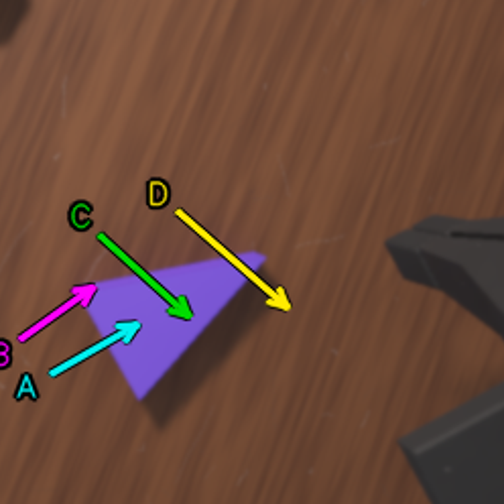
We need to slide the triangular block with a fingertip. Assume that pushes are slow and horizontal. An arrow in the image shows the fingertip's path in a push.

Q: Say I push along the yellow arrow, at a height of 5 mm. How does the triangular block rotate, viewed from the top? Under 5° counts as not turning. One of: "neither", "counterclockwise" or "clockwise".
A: clockwise
